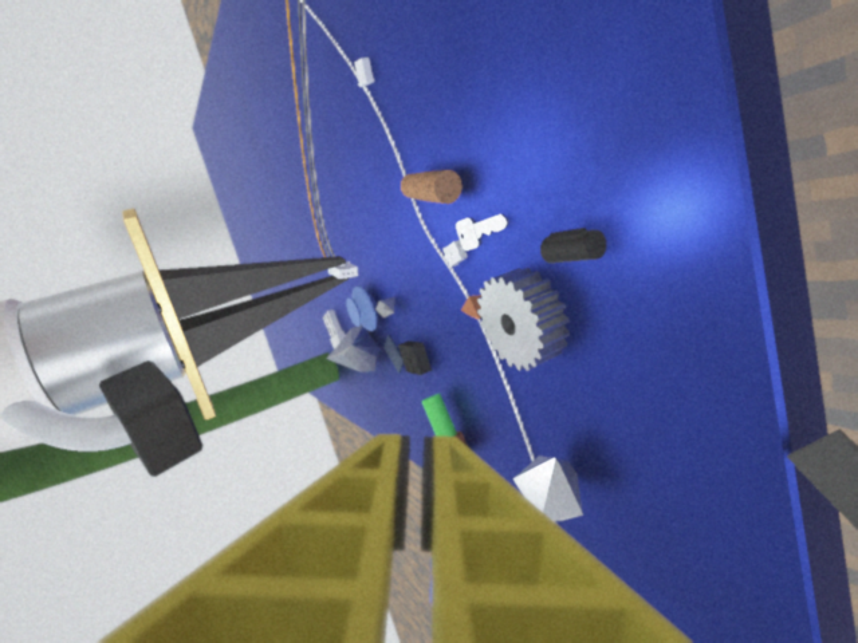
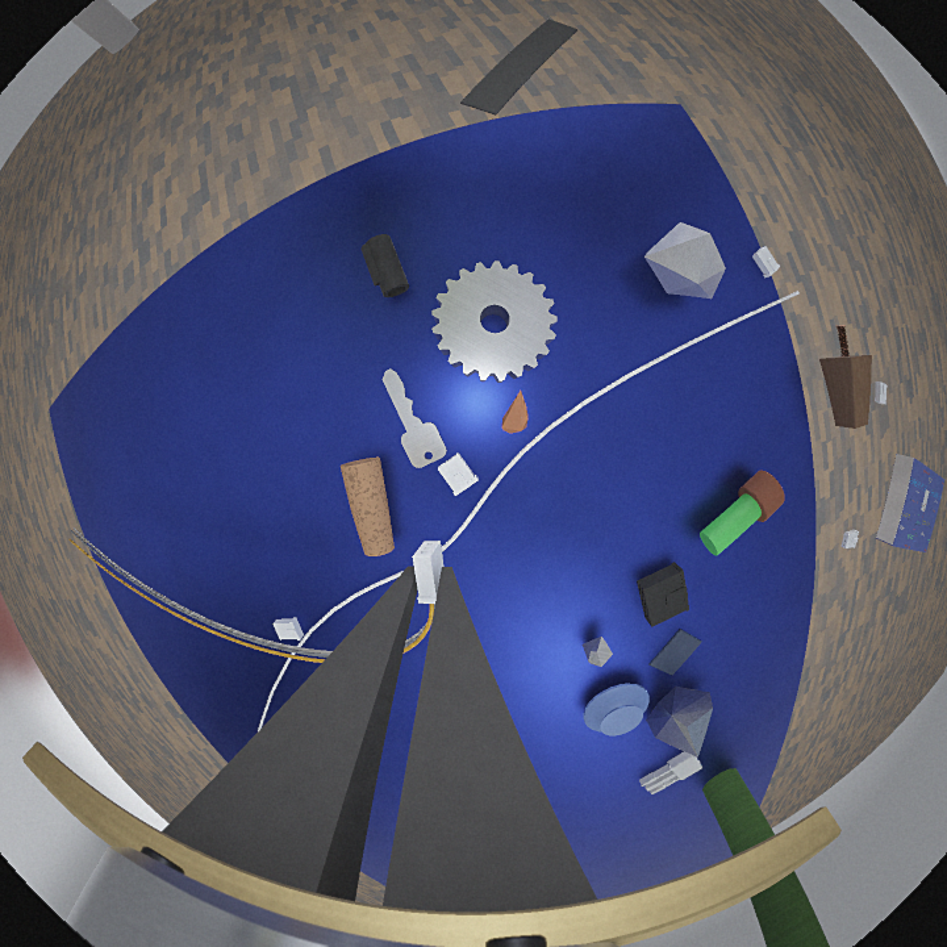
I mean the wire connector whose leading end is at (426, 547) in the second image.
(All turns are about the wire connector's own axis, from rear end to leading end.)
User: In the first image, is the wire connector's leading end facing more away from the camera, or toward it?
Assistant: Toward
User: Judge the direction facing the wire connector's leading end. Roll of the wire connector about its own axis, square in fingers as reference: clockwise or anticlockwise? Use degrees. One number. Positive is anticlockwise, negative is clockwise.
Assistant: -9.6
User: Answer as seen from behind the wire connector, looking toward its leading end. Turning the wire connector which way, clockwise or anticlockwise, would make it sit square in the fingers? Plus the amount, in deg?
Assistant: Clockwise, 9.6 degrees
